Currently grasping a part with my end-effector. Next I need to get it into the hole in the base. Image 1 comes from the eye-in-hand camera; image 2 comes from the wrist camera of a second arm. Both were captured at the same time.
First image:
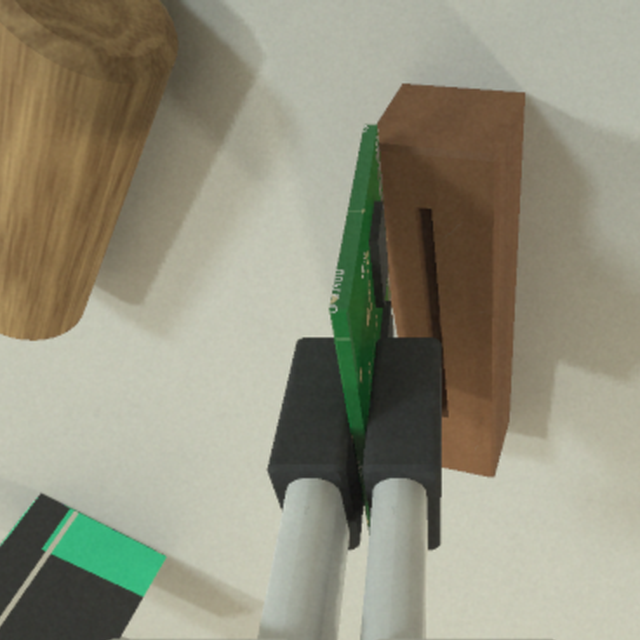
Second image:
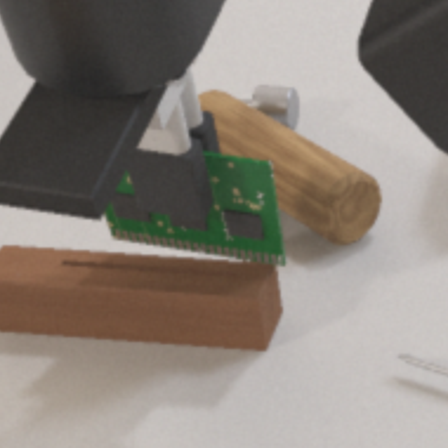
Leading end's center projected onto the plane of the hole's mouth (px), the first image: (389, 270)
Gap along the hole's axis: 2 mm
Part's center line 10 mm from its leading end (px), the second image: (192, 223)
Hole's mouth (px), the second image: (149, 268)
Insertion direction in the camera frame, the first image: [0.27, -0.78, 0.57]
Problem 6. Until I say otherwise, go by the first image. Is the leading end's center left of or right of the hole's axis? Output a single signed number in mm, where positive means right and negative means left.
-10
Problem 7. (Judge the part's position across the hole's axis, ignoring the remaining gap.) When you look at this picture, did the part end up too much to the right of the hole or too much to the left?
left
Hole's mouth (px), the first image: (434, 331)
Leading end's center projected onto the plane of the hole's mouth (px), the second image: (201, 258)
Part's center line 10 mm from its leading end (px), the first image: (379, 325)
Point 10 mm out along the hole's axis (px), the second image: (141, 233)
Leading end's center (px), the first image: (384, 279)
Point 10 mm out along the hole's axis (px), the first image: (416, 378)
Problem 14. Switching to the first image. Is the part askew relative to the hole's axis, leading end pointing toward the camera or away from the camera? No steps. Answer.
Away
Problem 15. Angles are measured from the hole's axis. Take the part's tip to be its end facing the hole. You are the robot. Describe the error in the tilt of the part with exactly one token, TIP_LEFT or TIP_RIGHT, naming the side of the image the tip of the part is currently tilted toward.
TIP_LEFT
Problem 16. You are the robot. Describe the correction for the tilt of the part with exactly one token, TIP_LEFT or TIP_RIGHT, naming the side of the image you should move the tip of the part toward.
TIP_RIGHT
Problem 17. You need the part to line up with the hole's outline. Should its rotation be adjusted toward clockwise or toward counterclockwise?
It should be adjusted toward counterclockwise.
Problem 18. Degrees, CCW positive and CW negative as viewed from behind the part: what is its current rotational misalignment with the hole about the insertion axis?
-3°
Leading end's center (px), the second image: (199, 251)
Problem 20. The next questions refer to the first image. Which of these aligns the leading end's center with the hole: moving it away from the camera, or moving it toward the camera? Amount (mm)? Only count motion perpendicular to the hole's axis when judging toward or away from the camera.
Away, 8 mm
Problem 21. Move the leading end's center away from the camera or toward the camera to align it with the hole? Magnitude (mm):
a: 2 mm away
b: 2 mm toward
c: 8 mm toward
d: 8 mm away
d
